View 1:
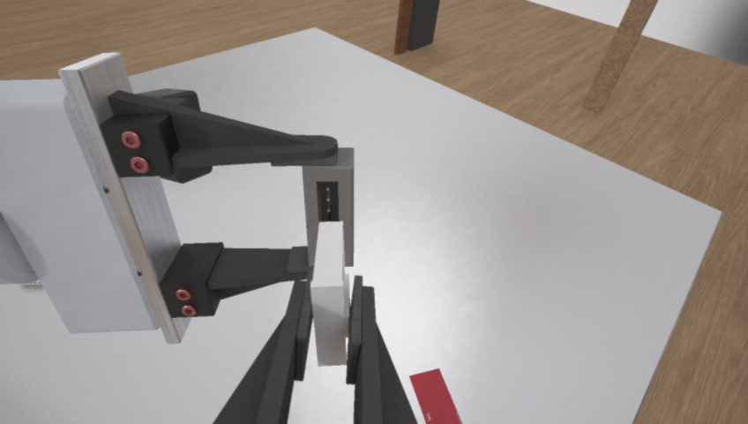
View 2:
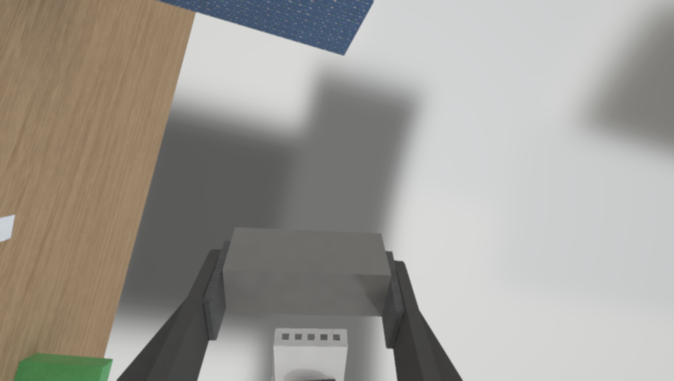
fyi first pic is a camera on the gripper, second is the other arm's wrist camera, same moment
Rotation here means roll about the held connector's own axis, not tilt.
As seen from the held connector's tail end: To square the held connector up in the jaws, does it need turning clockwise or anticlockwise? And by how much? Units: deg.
clockwise, 7.2°

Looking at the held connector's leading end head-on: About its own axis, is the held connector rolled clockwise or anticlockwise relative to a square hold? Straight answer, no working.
clockwise
